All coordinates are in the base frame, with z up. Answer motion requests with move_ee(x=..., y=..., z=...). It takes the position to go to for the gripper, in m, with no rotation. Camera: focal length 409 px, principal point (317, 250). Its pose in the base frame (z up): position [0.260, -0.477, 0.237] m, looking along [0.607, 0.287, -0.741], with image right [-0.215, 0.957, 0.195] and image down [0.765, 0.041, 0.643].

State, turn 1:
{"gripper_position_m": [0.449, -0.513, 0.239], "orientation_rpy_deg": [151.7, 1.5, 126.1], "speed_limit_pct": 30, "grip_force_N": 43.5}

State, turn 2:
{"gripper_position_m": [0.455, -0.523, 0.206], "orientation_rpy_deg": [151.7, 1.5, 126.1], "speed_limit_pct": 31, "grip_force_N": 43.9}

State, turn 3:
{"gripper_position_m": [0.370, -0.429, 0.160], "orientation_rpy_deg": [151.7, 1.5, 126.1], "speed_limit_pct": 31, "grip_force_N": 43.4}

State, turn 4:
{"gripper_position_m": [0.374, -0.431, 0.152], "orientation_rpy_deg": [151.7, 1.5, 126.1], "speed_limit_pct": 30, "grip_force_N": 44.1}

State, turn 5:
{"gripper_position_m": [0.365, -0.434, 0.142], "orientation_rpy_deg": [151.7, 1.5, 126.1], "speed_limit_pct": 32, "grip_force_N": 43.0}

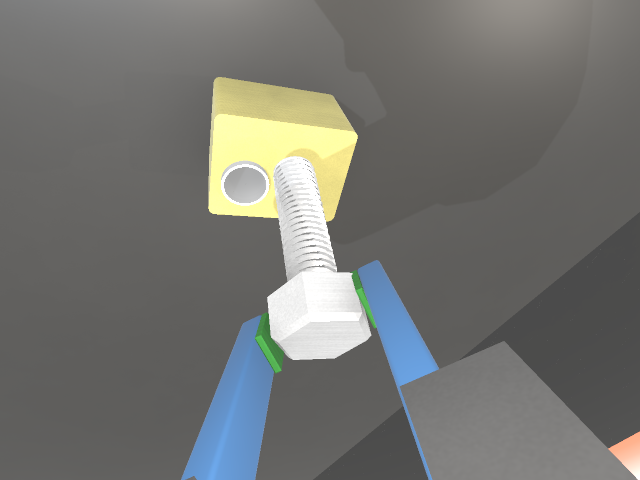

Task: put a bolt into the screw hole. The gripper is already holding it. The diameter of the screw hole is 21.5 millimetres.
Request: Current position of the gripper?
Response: [0.365, -0.434, 0.142]
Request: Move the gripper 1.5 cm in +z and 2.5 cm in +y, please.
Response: move_ee(x=0.365, y=-0.409, z=0.157)
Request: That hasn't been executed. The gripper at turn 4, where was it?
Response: [0.374, -0.431, 0.152]
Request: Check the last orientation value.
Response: [151.7, 1.5, 126.1]
